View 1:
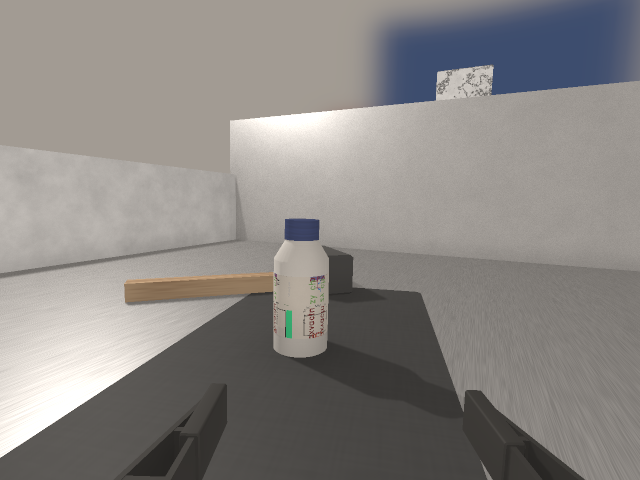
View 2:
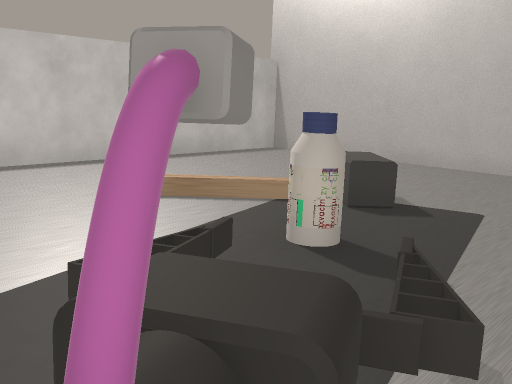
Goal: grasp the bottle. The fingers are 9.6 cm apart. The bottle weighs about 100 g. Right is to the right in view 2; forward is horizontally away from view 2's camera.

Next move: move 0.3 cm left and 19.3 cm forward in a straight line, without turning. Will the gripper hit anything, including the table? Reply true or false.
true
